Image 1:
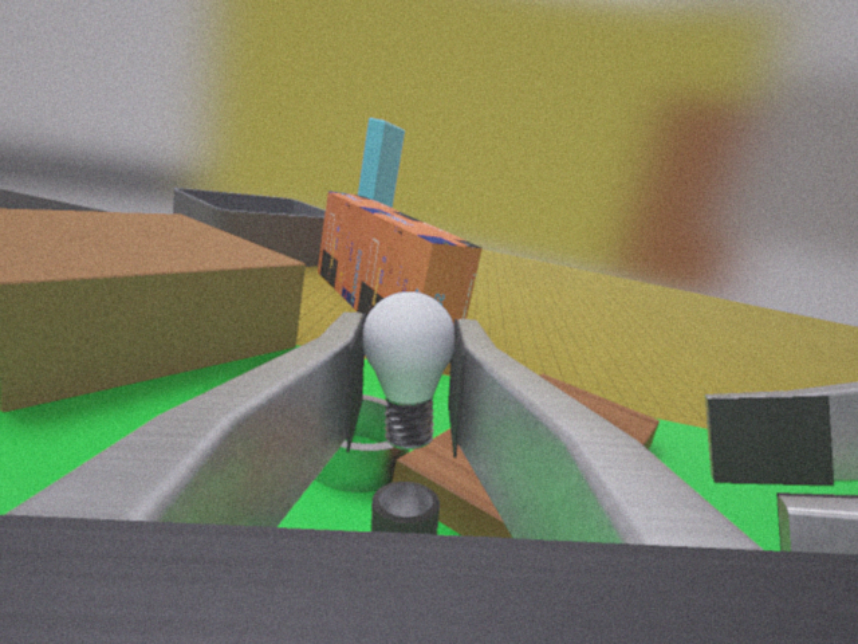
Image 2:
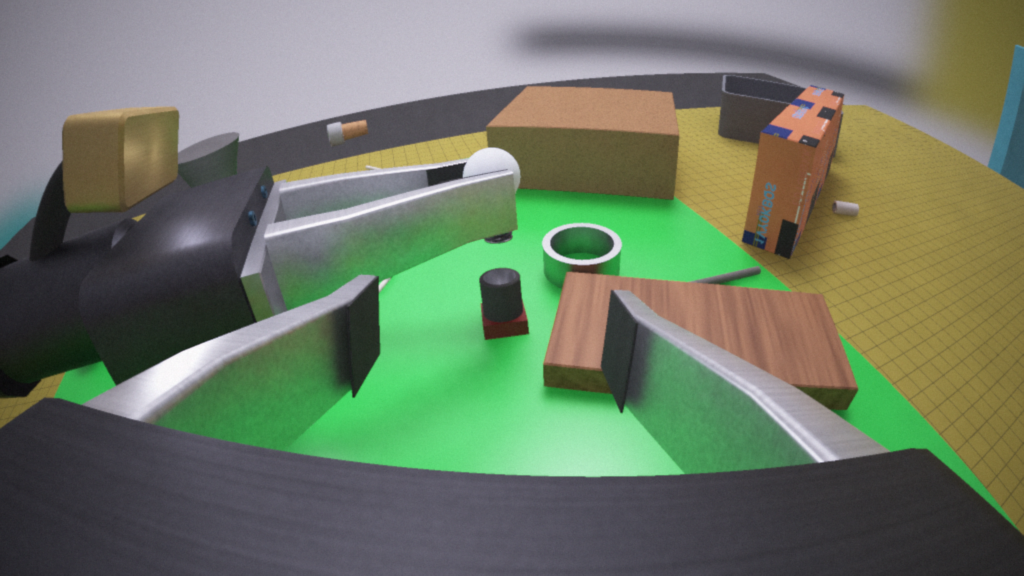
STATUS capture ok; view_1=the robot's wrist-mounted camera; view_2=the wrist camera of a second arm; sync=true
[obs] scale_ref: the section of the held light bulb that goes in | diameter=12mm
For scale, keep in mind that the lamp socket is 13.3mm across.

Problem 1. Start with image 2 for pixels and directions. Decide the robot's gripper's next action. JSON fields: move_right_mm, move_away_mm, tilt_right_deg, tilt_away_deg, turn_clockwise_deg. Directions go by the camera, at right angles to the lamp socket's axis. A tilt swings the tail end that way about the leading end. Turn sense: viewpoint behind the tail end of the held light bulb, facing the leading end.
{"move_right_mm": -1.2, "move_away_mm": -0.4, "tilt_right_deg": 0, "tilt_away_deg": -4, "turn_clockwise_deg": 0}

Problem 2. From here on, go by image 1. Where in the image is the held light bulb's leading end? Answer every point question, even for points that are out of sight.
[409, 438]

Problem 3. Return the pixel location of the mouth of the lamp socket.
[406, 500]

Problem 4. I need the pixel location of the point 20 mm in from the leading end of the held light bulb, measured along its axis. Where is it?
[409, 361]

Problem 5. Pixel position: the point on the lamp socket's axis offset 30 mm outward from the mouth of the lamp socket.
[412, 389]

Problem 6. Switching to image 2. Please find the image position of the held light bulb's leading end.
[498, 239]

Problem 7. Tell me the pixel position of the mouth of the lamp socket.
[499, 276]

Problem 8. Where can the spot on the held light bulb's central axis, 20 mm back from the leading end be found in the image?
[493, 190]

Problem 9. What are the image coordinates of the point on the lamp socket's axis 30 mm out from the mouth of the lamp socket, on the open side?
[492, 207]

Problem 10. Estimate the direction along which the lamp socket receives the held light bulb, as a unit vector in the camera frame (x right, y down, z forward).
[0.08, 0.87, 0.49]

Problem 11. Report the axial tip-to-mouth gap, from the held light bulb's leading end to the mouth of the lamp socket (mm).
16.4

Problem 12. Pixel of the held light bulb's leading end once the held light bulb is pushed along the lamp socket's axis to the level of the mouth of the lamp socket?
[502, 275]

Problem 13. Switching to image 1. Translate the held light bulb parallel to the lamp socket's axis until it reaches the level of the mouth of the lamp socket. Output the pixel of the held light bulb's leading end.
[406, 497]

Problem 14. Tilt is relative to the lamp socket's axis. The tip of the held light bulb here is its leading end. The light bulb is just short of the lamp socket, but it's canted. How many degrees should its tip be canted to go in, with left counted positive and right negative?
+3.6°

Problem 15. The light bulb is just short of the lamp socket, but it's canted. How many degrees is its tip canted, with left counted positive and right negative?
-3.6°
